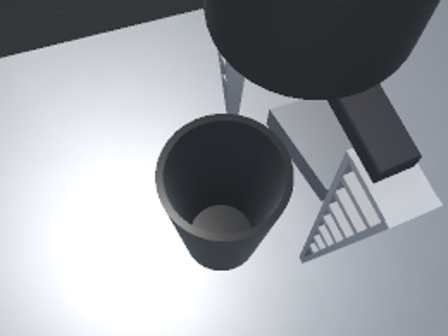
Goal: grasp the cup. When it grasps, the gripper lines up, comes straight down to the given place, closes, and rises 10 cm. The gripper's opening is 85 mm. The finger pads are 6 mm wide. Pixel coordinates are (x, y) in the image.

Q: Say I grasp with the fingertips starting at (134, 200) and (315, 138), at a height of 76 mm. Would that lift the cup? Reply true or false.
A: false
